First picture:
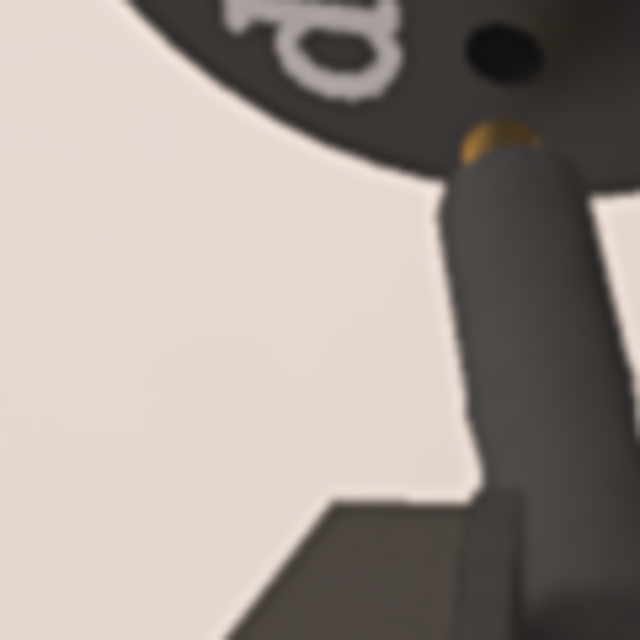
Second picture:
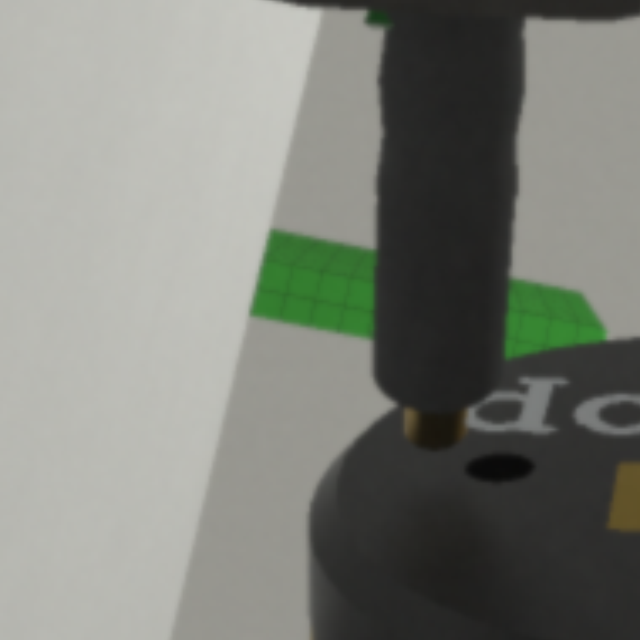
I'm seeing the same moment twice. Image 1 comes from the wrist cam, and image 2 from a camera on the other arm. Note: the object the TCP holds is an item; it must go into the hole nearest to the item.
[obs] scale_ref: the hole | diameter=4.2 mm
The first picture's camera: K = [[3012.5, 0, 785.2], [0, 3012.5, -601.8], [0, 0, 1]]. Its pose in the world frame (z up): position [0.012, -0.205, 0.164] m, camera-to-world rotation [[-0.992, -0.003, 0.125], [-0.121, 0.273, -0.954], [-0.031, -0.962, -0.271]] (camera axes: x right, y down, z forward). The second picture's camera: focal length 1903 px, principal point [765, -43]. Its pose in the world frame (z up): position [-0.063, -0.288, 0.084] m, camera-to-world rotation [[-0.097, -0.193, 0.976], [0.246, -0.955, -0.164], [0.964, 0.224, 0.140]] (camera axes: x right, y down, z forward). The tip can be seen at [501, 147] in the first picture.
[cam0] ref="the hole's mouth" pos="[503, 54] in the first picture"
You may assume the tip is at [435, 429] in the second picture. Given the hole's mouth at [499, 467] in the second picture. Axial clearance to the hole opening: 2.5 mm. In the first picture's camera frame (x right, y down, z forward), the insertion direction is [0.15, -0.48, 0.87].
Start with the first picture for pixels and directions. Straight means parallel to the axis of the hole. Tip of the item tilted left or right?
Left
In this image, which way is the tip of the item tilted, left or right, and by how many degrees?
Left, 18 degrees
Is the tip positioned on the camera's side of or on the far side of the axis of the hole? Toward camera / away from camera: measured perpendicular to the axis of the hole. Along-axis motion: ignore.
Far side
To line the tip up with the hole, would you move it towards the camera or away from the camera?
Towards
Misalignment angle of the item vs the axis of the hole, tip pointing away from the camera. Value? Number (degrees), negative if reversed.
11
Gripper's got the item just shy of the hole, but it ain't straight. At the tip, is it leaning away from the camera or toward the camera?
Away
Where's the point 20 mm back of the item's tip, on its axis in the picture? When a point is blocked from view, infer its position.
[556, 425]
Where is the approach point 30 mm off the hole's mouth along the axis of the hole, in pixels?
[342, 530]
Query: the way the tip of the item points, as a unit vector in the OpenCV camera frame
[-0.21, -0.40, 0.89]
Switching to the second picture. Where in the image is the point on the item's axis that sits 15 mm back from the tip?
[445, 231]
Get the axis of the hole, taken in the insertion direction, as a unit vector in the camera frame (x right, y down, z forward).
[-0.02, 0.99, 0.16]
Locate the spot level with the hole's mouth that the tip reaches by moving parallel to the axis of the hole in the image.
[435, 469]
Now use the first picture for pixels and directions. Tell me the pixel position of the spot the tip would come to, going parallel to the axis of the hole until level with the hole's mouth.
[512, 113]
